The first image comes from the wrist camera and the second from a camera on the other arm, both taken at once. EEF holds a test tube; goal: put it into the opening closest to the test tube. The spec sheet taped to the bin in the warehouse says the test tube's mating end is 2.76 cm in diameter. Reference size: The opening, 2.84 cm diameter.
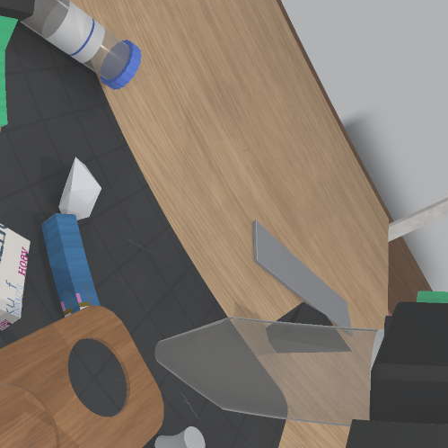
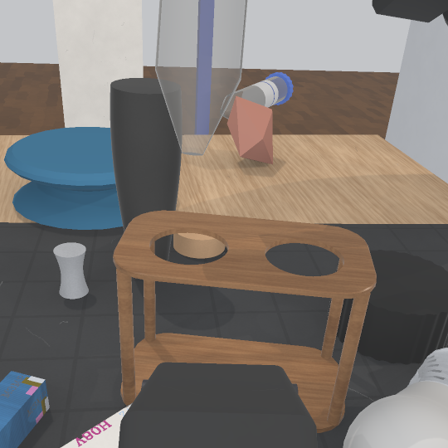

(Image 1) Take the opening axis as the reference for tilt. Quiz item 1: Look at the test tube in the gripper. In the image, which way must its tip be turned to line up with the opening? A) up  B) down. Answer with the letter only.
B

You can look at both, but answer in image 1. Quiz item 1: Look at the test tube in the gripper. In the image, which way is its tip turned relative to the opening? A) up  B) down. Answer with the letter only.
A

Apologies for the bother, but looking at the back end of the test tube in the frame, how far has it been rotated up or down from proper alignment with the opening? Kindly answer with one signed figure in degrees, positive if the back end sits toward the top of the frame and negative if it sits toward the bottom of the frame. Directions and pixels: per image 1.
-26°

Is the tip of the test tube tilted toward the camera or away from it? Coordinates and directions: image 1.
toward

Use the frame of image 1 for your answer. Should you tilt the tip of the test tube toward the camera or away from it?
away
